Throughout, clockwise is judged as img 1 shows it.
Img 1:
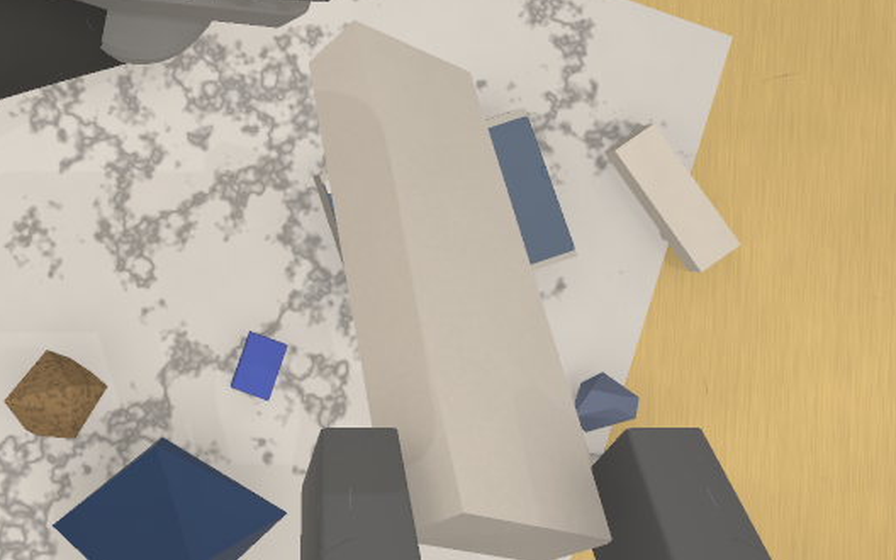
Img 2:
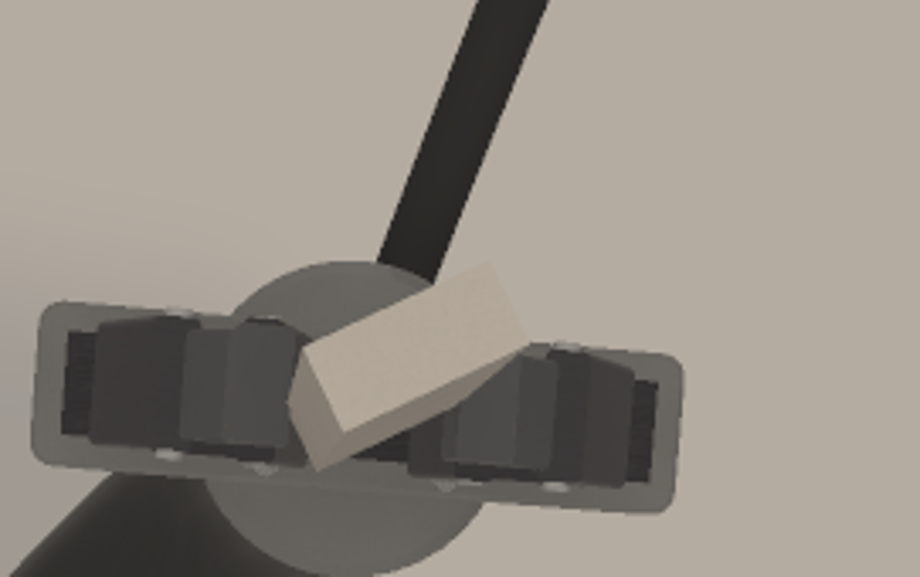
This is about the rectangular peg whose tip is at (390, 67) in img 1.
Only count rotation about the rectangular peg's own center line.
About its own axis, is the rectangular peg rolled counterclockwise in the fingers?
no
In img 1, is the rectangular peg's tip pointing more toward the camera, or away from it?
away
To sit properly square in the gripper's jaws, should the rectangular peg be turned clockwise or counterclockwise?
counterclockwise
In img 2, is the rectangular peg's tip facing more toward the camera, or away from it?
toward
